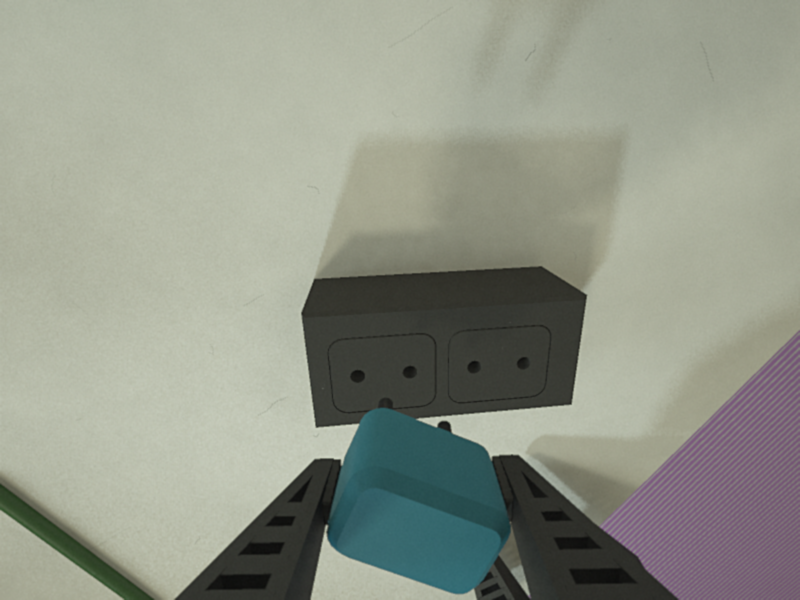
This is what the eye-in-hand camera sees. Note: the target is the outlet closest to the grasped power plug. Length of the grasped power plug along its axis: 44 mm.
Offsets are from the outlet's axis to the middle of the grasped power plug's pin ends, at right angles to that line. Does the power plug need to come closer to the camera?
No.
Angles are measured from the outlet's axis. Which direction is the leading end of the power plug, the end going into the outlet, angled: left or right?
right
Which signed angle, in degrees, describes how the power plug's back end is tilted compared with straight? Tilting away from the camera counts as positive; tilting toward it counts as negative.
-6°
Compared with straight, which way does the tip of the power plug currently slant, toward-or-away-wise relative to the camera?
Away from the camera
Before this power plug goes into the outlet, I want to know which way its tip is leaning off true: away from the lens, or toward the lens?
Away from the lens
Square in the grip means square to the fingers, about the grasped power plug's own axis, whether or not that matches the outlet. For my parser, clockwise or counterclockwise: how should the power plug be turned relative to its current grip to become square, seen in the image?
counterclockwise
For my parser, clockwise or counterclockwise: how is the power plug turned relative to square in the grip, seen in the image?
clockwise
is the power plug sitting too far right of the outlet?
yes
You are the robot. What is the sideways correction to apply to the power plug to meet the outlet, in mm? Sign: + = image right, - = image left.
-8.1 mm
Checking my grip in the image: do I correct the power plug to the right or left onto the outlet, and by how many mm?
Left, 8.1 mm
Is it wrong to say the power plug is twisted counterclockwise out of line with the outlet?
Yes
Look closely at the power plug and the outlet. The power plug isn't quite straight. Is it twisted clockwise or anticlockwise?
clockwise
